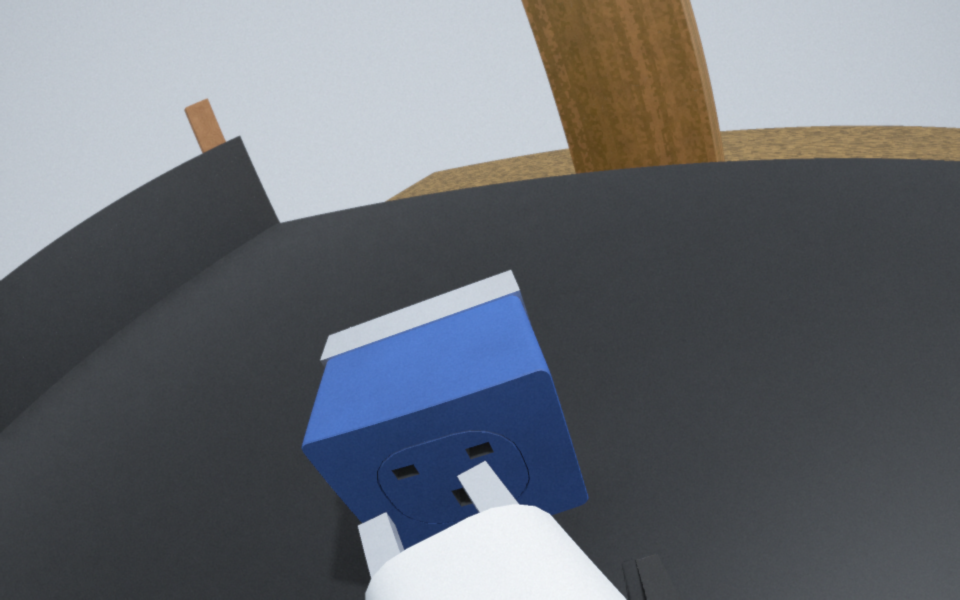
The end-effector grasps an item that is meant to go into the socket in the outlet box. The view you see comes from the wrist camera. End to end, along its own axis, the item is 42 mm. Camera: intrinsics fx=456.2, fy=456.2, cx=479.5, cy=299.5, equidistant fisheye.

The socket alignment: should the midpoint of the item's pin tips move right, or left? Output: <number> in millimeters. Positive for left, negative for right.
-3.4
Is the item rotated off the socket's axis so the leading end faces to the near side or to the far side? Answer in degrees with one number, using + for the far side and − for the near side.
13
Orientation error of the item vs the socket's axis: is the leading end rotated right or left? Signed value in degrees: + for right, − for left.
-16
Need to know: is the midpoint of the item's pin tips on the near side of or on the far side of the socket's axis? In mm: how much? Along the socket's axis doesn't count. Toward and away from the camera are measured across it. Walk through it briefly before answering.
Leading end at (443, 529), socket at (454, 482)
Gap along the axis ≈ 31.5 mm
Pushed straight in, it lands at (438, 430)
Its miss has a component of 52.4 px to the near side
Scale that way ≈ 2.5 px/mm
Offset = 52.4 / 2.5 = 21.0 mm
So: near side, 21.0 mm
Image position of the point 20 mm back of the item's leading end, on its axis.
(478, 595)
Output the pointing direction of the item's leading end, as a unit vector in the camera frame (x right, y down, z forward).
[-0.36, -0.20, 0.91]
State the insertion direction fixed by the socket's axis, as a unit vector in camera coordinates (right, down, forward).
[-0.10, -0.44, 0.89]
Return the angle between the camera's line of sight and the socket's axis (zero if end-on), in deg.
49 degrees
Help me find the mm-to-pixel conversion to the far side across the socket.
2.2
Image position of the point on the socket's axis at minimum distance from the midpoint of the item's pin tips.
(462, 575)
